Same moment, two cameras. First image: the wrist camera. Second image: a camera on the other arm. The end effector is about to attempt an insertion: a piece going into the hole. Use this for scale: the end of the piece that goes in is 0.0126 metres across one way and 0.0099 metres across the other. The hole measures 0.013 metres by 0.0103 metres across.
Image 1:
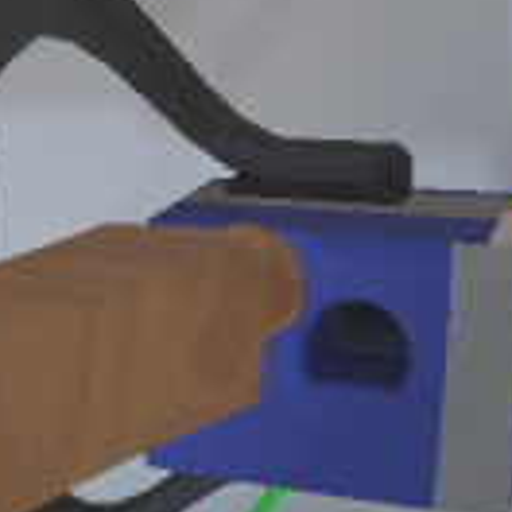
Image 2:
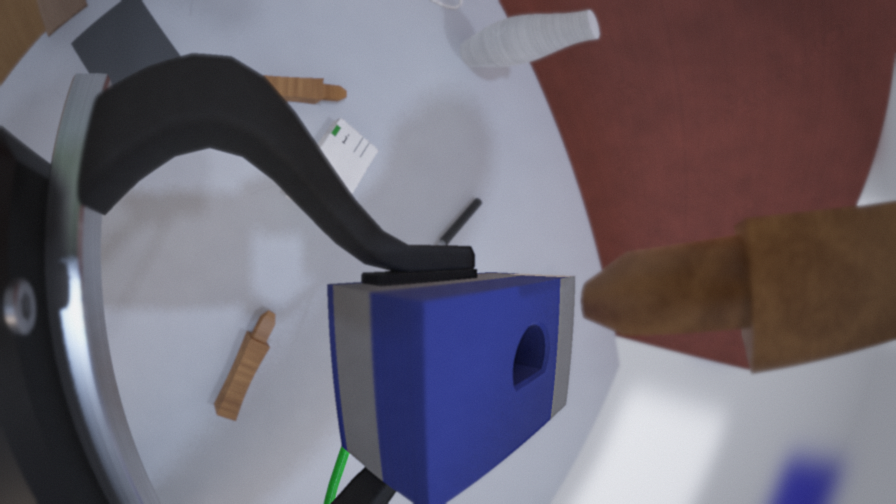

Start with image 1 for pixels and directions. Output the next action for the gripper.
Tilt the piece's back end 4 deg right and 7 deg down in the image, pivoting on its tip. Shift the piece 8 mm right and 12 mm down in the image. Then push it straight in.
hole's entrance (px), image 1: [354, 355]
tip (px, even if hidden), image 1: [268, 275]
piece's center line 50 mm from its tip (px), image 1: [18, 374]
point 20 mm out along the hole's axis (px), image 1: [305, 421]
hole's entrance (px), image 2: [533, 359]
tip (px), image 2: [589, 302]
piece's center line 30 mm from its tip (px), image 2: [803, 279]
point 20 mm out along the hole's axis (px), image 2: [640, 377]
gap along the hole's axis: 12 mm
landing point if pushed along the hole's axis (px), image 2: [515, 296]
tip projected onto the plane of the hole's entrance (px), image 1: [300, 245]
